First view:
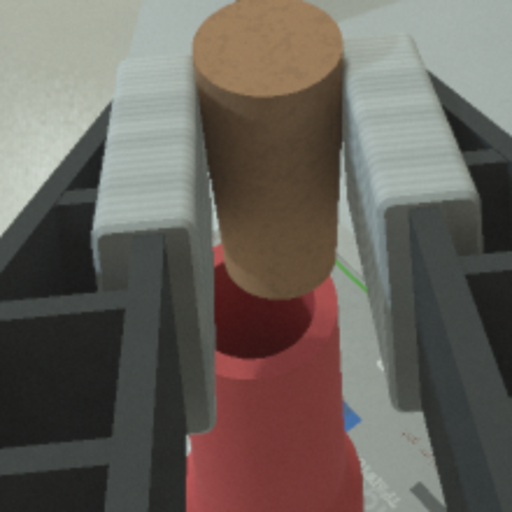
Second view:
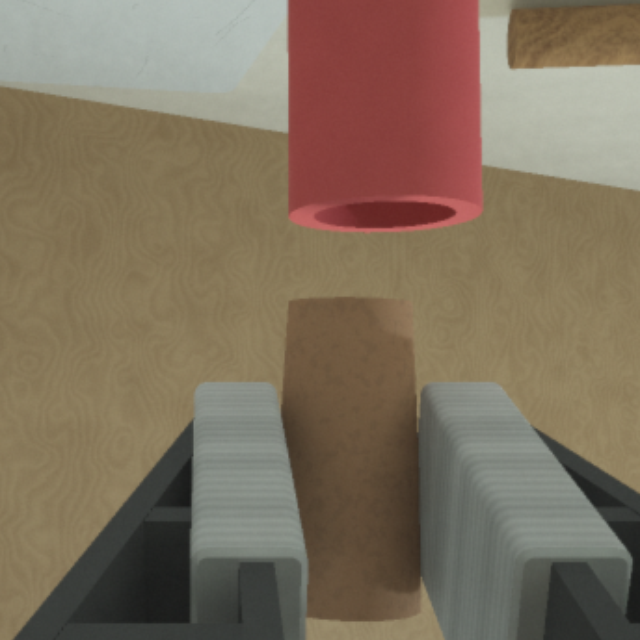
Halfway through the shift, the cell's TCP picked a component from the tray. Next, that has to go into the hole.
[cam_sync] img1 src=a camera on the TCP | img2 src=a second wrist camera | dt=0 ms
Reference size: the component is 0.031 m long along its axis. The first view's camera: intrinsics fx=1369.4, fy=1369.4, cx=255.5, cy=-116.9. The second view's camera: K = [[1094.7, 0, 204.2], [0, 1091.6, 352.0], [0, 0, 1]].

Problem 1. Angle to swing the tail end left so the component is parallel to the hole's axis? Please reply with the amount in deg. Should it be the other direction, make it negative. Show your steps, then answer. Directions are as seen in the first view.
Tip at (280, 253)
30 mm back along its center line: (267, 49)
If it were straight, that would be at (262, 56)
The difference has a component of 5.5 px right
At about 10.16 px/mm, that's 5.5 / 10.16 = 0.5 mm
Its tail end leans asin(0.5 / 30) = 1° that way, so its tip points left
Answer: 1
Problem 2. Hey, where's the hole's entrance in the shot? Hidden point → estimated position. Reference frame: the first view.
(252, 304)
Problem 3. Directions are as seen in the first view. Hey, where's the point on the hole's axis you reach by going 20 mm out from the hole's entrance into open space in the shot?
(240, 187)
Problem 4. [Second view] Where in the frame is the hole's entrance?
(384, 215)
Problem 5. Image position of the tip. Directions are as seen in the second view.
(350, 302)
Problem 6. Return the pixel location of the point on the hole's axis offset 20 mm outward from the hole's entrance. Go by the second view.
(386, 410)
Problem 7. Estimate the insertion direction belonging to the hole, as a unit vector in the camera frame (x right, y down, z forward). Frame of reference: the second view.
[0.00, -1.00, 0.07]
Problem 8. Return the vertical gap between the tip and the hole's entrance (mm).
9.0
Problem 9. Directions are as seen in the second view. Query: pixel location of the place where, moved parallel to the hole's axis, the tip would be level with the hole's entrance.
(349, 214)
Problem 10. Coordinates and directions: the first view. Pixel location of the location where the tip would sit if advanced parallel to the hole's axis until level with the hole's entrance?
(284, 304)
